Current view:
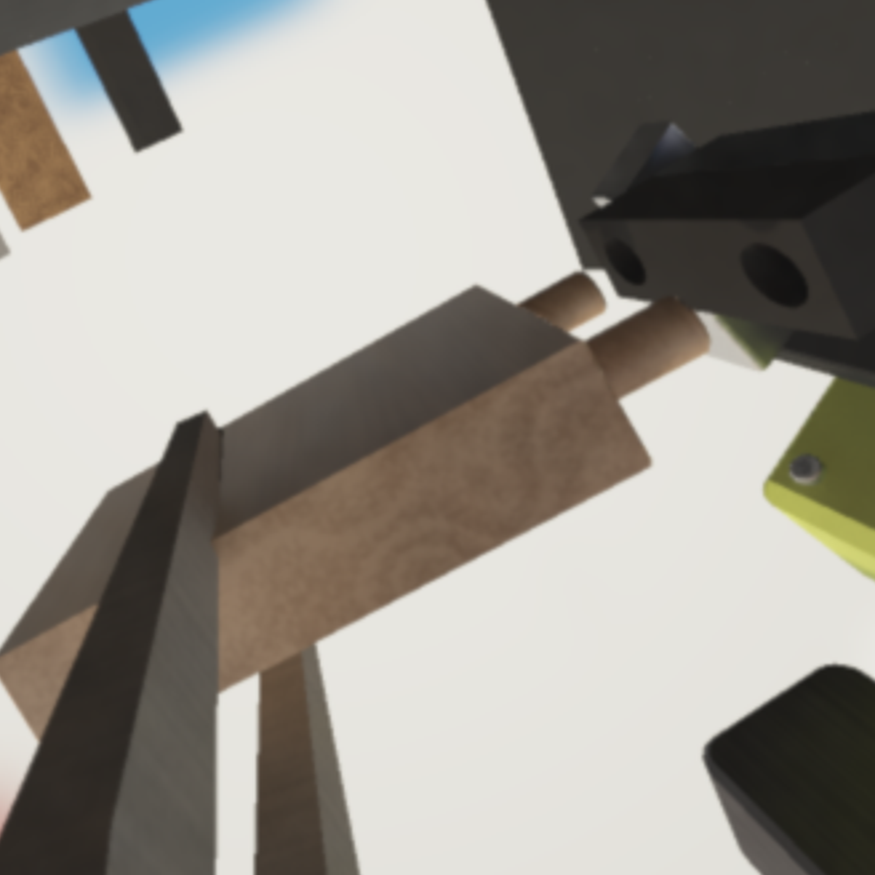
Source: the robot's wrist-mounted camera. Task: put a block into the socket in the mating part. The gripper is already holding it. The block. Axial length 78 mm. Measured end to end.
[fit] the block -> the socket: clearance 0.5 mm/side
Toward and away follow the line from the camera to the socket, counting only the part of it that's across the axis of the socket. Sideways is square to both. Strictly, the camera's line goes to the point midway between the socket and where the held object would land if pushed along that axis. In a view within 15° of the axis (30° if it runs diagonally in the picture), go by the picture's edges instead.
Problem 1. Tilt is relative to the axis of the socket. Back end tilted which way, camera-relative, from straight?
Away from the camera.
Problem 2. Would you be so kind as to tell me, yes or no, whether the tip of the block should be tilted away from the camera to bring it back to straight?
Yes
